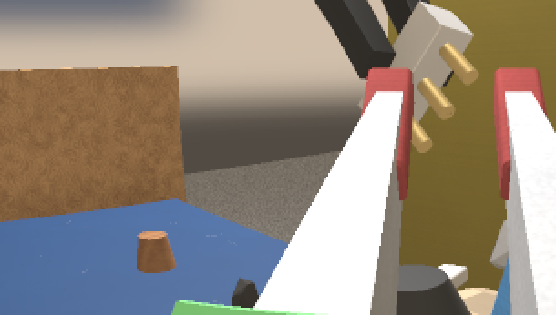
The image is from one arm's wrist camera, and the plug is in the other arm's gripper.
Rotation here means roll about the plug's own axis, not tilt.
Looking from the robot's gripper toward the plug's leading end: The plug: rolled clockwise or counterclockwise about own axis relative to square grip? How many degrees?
counterclockwise, 9°
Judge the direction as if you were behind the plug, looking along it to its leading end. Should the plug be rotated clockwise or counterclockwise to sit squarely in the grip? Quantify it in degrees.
clockwise, 9°
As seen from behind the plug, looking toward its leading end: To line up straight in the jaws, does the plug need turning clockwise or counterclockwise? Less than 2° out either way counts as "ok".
clockwise
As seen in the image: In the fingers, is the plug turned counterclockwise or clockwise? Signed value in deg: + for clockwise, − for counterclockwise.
9
